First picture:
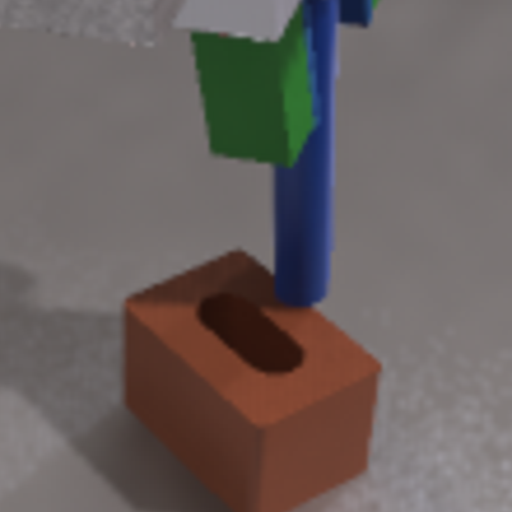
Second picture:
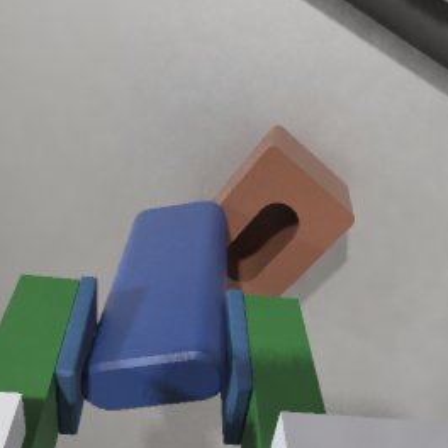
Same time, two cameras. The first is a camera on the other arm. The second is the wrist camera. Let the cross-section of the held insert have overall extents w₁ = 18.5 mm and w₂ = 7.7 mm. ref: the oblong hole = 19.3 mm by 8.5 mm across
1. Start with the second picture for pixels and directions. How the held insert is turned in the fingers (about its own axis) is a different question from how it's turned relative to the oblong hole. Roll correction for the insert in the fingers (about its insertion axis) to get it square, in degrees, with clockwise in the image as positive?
16.2°
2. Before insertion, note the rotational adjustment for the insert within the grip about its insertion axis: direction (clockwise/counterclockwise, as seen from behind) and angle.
Clockwise, 16.2°
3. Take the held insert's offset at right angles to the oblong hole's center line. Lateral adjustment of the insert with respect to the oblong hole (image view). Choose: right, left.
Right
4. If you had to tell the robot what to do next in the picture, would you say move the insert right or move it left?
I'd say move it right.
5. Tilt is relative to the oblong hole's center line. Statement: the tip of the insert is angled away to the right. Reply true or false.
false
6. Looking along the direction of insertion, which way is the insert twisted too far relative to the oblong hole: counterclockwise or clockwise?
clockwise
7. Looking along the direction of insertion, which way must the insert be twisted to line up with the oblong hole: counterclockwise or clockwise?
counterclockwise
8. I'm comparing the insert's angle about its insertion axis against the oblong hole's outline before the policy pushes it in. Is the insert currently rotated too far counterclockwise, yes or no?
No.
